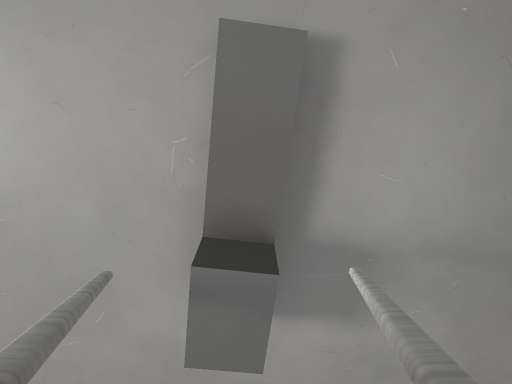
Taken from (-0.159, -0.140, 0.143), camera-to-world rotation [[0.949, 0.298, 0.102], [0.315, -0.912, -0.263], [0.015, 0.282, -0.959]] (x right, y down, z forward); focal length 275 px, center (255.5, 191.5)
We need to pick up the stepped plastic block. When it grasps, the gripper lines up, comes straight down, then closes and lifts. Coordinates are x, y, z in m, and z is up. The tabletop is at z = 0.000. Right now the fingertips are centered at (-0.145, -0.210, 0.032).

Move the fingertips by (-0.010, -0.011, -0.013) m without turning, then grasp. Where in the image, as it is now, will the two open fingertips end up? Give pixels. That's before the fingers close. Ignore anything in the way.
(101, 271) and (313, 268)

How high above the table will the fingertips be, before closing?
0.019 m

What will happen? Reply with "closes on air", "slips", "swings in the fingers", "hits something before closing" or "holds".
holds

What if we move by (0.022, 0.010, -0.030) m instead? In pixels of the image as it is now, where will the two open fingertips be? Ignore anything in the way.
(181, 240) and (374, 237)

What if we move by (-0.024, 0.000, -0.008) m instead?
(69, 251) and (297, 248)

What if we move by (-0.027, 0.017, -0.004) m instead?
(63, 220) and (306, 217)

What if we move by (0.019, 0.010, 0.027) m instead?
(134, 307) and (434, 302)

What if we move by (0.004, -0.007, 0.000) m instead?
(118, 288) and (351, 284)
